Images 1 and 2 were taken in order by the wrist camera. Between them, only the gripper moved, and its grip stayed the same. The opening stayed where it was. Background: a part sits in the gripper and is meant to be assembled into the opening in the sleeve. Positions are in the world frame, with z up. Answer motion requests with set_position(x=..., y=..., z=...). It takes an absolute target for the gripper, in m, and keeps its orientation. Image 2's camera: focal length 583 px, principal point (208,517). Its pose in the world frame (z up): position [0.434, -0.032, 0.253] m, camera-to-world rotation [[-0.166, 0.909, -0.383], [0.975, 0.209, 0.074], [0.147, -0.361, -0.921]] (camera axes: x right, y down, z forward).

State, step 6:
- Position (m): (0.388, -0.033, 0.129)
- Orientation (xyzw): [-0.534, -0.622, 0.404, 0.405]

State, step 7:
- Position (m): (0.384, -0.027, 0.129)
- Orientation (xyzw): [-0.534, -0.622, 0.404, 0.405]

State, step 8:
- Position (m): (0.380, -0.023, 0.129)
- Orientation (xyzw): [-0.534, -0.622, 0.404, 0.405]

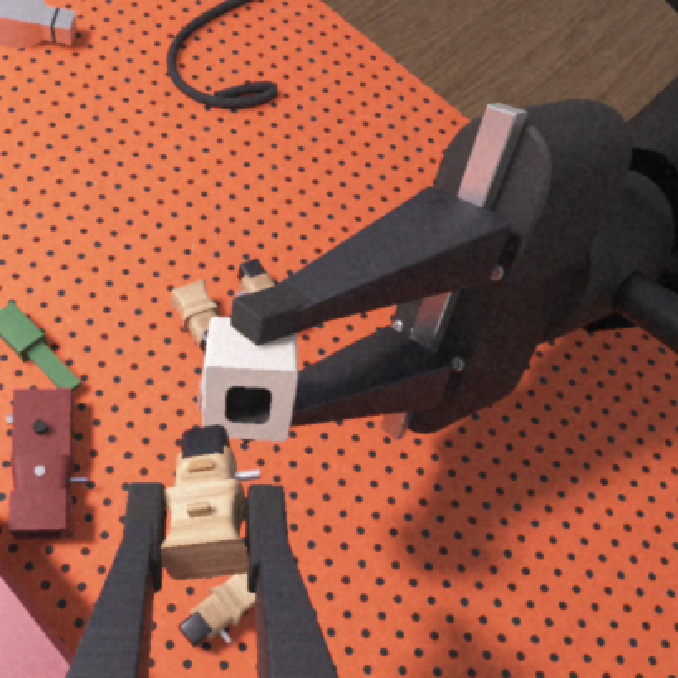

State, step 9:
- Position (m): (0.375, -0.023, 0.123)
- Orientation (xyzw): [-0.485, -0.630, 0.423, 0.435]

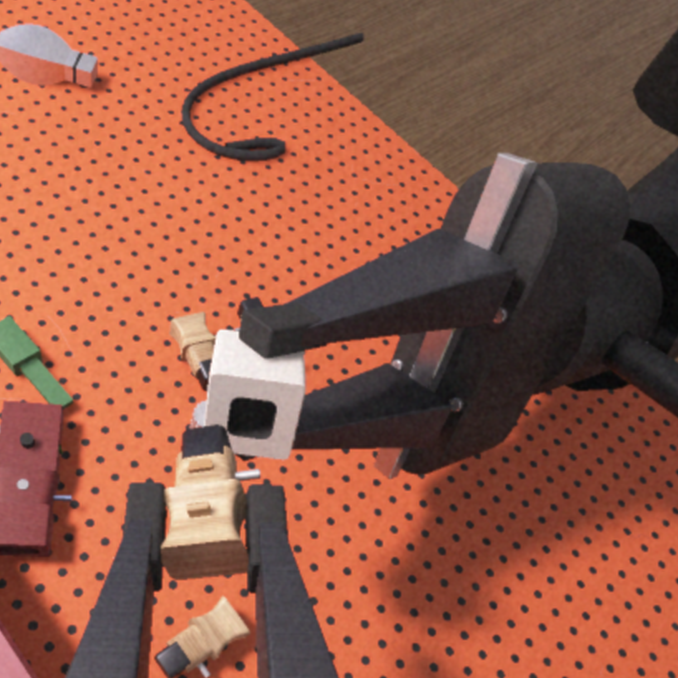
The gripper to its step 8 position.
set_position(x=0.380, y=-0.023, z=0.129)
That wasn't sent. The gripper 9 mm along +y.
set_position(x=0.375, y=-0.014, z=0.123)
